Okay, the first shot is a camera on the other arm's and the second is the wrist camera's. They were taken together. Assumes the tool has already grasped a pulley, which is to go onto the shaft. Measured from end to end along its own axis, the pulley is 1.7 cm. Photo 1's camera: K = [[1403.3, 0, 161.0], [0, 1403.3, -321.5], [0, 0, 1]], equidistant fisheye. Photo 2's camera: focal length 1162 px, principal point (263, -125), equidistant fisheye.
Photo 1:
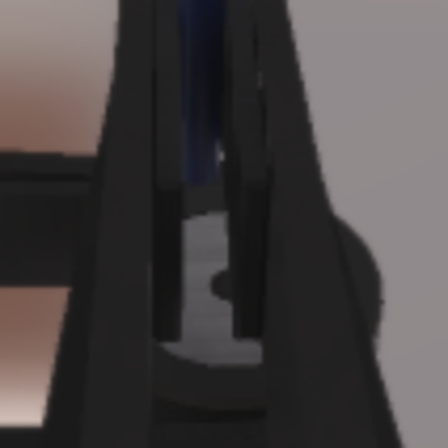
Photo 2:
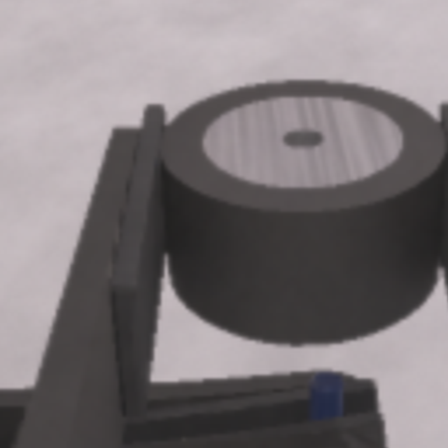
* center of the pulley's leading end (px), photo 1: (231, 284)
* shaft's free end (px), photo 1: (199, 174)
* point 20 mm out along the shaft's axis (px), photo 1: (195, 308)
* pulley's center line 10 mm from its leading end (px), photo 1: (231, 346)
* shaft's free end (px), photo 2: (327, 378)
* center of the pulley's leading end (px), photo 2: (304, 270)
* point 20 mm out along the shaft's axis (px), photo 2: (331, 235)
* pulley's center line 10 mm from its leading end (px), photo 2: (303, 192)
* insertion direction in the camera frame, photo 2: [0.00, 0.96, 0.27]
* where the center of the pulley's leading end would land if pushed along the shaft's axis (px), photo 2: (302, 360)
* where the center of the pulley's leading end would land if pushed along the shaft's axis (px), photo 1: (236, 193)
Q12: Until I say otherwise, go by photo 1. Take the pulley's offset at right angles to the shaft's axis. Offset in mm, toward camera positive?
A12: 2.3 mm
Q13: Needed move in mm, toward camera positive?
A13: -2.3 mm
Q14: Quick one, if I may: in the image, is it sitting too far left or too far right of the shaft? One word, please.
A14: right
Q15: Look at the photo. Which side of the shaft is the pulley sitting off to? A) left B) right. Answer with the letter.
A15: B
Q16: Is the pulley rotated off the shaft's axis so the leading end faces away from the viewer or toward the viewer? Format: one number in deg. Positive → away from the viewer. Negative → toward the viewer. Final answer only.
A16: +1
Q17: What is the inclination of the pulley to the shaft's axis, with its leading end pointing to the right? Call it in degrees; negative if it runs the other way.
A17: -1
